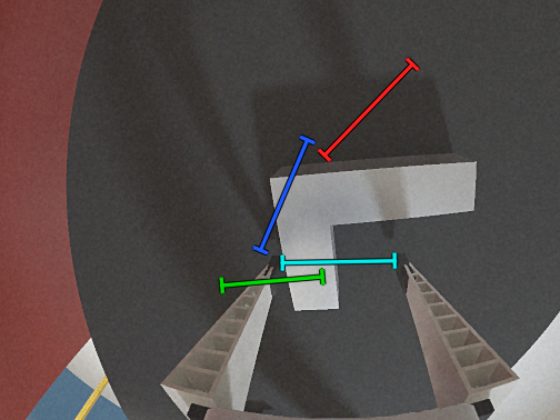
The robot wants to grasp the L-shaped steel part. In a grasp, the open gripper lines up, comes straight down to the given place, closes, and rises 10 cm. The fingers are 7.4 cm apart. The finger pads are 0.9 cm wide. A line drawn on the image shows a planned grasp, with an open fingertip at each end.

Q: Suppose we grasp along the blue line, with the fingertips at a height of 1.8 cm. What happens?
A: It slips out as the fingers close.
